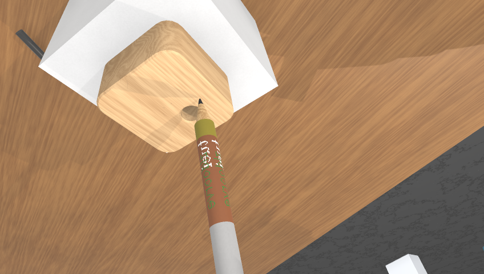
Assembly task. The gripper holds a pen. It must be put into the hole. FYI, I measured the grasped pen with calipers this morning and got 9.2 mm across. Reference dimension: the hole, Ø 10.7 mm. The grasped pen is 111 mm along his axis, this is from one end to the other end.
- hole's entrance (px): [191, 114]
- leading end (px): [199, 99]
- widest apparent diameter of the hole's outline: 21 px
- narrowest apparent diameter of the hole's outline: 15 px
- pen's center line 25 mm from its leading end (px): [206, 139]
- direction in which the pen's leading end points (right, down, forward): [-0.20, -0.78, 0.59]
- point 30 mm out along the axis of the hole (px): [194, 159]
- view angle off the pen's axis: 46°
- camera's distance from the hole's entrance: 17.1 cm
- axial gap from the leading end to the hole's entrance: 1.1 mm
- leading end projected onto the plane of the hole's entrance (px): [199, 97]
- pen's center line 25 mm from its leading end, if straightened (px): [203, 136]
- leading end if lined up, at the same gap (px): [191, 116]
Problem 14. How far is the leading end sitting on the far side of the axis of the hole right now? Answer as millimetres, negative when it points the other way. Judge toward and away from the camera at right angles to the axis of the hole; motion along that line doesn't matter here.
-10.8
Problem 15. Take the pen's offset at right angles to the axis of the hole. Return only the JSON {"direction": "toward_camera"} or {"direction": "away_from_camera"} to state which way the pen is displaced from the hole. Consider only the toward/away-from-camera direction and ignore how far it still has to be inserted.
{"direction": "toward_camera"}
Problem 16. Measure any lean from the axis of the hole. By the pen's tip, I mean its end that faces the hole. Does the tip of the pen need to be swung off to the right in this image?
Yes.
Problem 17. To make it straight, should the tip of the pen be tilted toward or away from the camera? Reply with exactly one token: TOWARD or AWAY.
AWAY
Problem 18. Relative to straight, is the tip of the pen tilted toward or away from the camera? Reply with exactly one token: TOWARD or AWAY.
TOWARD
